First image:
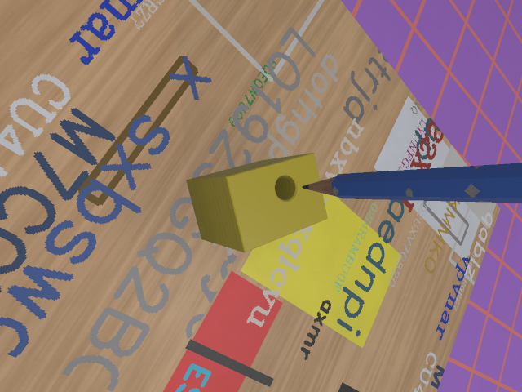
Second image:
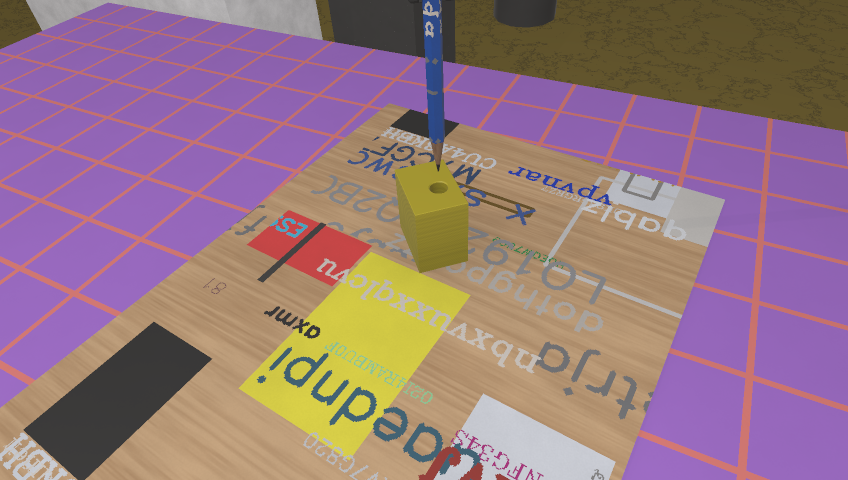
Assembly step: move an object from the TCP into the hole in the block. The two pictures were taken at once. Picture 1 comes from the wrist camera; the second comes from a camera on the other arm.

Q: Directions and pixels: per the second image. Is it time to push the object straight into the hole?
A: Yes. It's lined up and straight, so push it straight in.
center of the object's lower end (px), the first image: [303, 187]
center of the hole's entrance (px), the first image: [286, 187]
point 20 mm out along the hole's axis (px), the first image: [318, 187]
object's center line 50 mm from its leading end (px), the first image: [423, 184]
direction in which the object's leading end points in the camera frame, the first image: [-0.52, -0.01, 0.86]
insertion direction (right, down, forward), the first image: [-0.51, -0.01, 0.86]
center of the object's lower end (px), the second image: [438, 170]
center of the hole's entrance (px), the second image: [438, 187]
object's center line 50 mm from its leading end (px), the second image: [435, 85]
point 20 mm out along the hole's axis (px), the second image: [437, 157]
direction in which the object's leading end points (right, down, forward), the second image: [0.05, 0.72, 0.69]
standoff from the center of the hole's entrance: 11.1 mm
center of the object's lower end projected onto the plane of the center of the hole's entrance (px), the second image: [438, 187]
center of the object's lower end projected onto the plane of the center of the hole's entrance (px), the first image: [286, 187]
